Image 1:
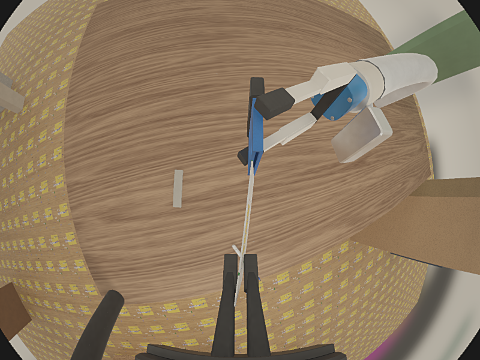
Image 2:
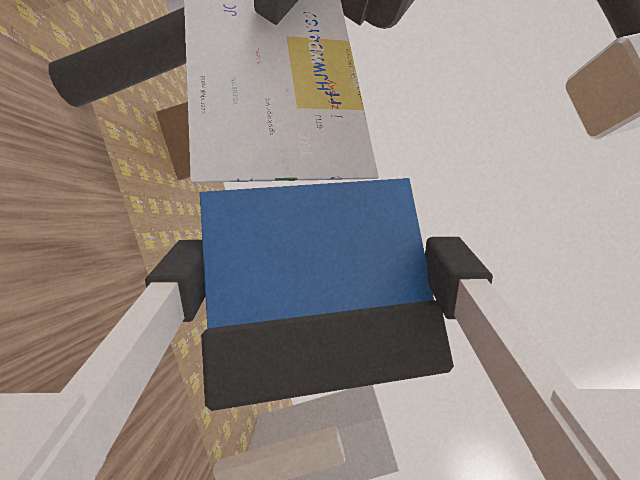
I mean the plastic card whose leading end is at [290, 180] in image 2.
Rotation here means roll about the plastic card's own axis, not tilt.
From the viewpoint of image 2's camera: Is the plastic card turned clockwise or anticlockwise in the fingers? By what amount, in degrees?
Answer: 5° clockwise
